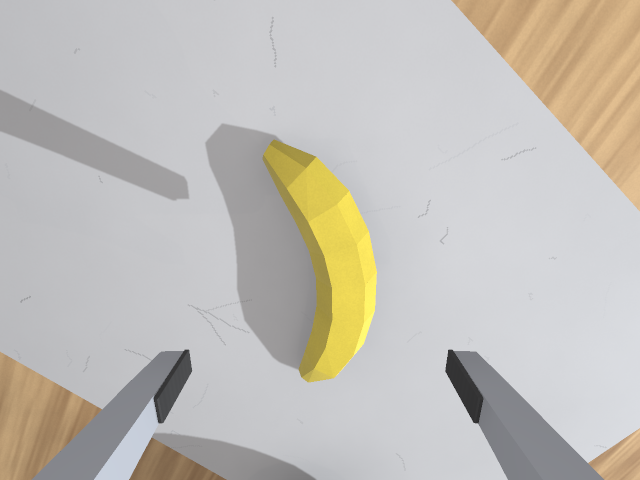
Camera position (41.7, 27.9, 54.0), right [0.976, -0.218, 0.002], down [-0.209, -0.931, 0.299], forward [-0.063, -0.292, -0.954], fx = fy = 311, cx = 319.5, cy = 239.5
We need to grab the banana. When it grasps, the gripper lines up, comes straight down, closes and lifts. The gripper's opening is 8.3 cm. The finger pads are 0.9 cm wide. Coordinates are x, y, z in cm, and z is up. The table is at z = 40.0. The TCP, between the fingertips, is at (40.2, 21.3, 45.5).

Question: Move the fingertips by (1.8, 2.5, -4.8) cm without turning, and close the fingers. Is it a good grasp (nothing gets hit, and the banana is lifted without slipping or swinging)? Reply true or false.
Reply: true

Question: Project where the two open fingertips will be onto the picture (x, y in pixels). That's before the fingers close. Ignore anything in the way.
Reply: (252, 235) and (439, 236)

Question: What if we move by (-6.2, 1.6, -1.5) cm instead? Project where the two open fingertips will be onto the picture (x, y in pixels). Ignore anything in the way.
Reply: (33, 328) and (258, 328)

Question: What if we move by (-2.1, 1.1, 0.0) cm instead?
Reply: (117, 343) and (378, 343)
